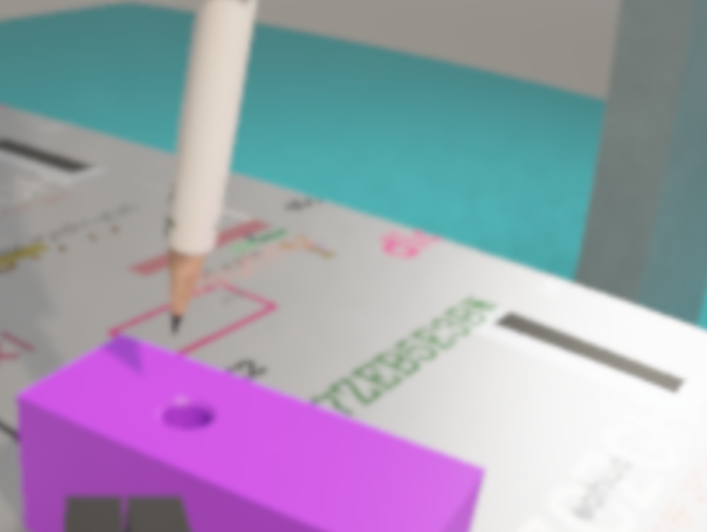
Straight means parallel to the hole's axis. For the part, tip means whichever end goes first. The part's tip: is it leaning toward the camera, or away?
away

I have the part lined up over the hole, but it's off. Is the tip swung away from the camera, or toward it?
Away from the camera.

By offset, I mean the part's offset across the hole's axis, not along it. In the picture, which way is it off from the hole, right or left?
left

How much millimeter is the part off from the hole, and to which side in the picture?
3.2 mm to the left

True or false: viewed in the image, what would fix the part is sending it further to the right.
True

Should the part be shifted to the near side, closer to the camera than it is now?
Yes

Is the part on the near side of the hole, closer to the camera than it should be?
No

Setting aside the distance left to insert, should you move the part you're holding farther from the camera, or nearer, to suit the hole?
Nearer

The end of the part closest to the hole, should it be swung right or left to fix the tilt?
It should be swung right.
